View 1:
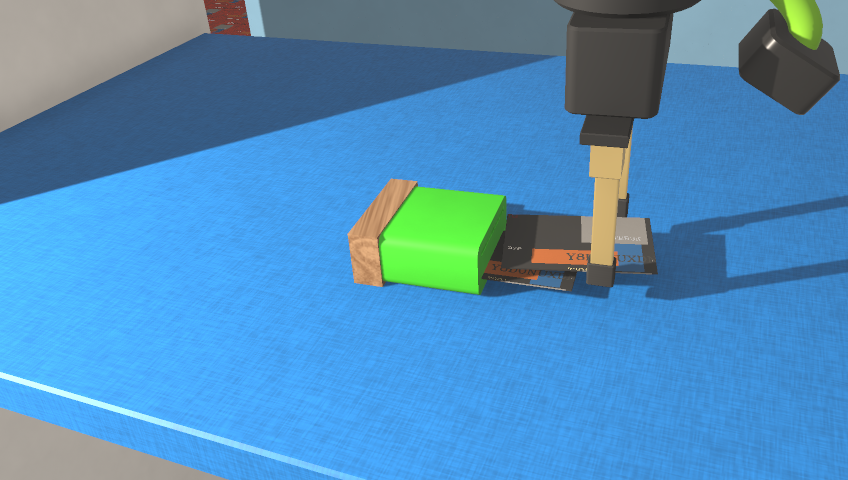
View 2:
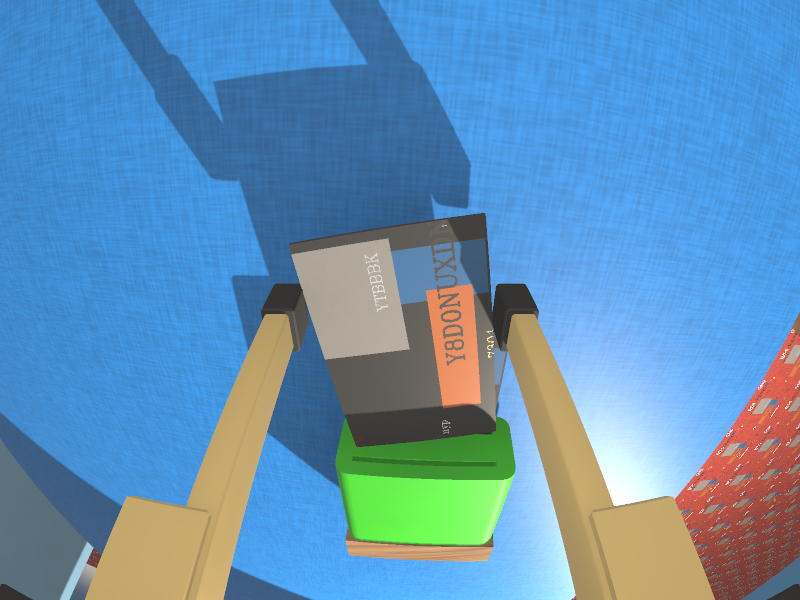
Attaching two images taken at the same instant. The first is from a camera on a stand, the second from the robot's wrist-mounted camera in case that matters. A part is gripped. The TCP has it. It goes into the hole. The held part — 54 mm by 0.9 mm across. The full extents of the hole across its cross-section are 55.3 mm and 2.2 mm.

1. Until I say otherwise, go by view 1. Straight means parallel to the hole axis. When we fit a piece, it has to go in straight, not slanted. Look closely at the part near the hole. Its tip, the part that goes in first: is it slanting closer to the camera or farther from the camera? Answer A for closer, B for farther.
A
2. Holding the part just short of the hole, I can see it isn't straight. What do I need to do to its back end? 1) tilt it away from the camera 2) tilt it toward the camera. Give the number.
2
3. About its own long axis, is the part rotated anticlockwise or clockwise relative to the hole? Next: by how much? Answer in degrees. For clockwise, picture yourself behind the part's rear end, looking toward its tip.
anticlockwise, 4.0°
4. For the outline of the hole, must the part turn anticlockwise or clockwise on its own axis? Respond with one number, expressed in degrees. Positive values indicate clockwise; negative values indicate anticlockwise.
4.0
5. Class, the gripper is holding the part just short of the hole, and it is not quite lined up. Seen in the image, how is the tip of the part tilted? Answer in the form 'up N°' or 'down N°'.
down 5.0°
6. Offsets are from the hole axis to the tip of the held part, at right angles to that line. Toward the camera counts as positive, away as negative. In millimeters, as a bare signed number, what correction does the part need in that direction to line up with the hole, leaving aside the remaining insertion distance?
3
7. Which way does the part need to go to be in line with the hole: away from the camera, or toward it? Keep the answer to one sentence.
It needs to go toward the camera.
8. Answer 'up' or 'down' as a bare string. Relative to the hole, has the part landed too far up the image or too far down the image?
down
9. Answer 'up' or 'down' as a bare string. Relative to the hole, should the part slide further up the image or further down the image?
up
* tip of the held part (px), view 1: [504, 240]
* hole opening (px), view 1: [493, 230]
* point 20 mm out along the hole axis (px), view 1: [526, 234]
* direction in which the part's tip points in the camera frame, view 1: [-0.98, -0.03, 0.17]
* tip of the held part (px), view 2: [425, 440]
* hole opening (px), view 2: [424, 462]
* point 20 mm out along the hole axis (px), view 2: [426, 429]
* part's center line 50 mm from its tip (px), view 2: [405, 336]
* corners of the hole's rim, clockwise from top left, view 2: [353, 455], [495, 461], [495, 466], [353, 460]
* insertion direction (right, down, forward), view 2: [0.00, 0.85, 0.53]
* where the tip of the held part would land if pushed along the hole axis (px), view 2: [424, 450]
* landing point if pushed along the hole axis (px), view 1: [493, 238]
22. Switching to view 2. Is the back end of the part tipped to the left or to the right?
left
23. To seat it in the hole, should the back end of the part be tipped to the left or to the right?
right
